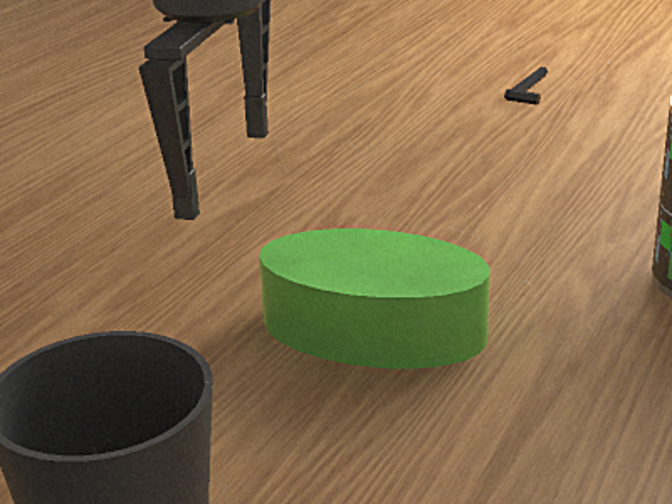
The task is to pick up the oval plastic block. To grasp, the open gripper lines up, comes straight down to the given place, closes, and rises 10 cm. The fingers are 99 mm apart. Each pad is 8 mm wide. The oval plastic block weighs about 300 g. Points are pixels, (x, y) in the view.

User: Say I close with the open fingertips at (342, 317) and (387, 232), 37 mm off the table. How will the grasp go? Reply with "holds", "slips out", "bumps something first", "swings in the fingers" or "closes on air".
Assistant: holds
